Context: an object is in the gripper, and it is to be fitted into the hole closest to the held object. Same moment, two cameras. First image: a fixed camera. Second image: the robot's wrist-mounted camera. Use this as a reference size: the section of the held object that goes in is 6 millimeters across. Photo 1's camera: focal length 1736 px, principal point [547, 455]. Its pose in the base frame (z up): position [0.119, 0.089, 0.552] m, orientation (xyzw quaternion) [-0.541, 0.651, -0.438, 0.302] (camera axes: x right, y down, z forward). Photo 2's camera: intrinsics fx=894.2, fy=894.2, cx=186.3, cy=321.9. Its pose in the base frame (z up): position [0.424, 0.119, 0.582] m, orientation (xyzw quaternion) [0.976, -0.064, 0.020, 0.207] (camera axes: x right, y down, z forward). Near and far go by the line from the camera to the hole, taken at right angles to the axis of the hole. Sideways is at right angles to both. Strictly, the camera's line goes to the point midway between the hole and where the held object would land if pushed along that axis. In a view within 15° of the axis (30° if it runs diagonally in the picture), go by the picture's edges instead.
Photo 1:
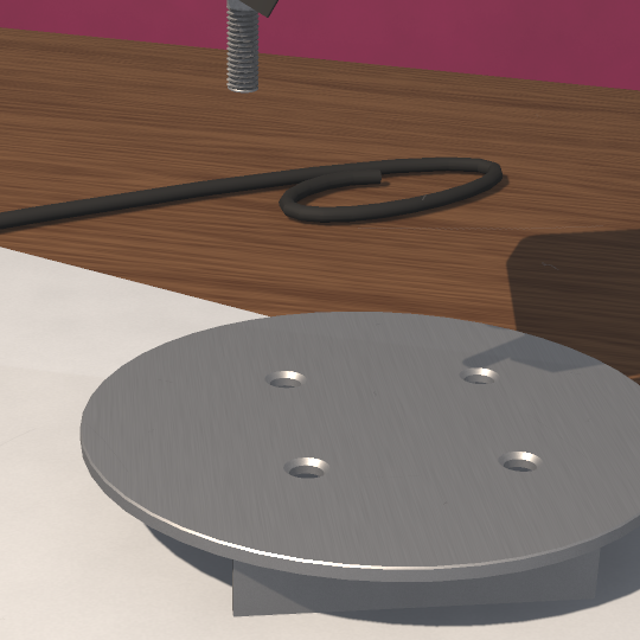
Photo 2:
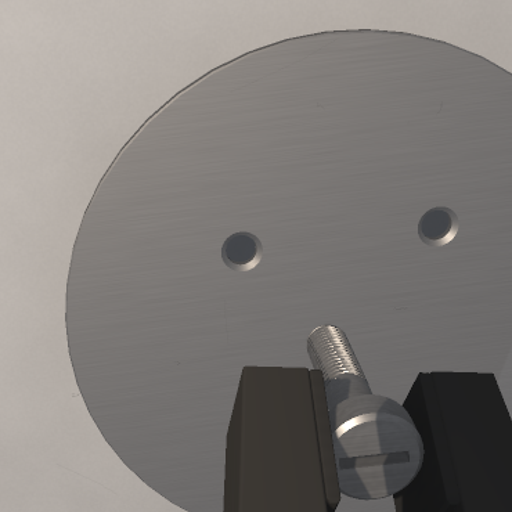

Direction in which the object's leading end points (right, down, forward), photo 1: [-0.08, 0.88, 0.47]
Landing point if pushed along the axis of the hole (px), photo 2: [252, 194]

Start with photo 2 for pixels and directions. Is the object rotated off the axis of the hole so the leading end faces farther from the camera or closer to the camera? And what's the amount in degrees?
1 degree farther
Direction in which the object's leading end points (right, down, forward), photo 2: [-0.03, -0.40, 0.92]

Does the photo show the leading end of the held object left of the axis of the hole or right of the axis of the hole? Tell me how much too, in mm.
7.3 mm right

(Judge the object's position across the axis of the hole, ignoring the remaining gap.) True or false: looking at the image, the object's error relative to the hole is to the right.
True
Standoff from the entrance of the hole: 78.2 mm
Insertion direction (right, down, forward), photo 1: [-0.08, 0.90, 0.43]
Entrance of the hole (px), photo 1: [306, 467]
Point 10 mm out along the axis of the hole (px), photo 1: [307, 424]
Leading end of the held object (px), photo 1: [242, 88]

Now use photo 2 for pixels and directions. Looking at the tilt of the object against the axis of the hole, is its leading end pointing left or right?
Right
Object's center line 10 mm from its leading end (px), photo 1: [242, 35]
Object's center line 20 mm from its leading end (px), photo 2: [354, 411]
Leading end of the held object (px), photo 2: [326, 342]
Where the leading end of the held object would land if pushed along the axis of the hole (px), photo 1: [241, 462]
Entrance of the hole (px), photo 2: [241, 251]

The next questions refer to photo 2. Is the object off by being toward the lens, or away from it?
Toward the lens, 11.5 mm.
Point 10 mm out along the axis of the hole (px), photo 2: [247, 266]

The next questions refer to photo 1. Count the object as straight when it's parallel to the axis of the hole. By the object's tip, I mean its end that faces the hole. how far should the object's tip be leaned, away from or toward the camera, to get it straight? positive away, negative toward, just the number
-2°

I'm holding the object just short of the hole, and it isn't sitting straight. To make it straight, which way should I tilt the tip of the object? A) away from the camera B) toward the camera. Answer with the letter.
B
